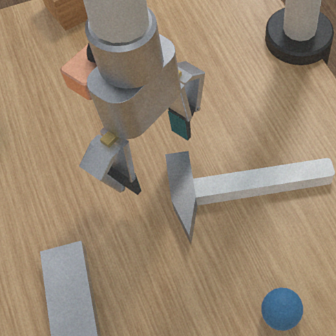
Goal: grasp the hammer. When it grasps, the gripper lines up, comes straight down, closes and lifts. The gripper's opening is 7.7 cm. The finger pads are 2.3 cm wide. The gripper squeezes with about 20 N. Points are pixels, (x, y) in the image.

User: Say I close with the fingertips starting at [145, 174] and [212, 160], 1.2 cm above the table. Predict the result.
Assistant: It's held firmly, and lifts cleanly.
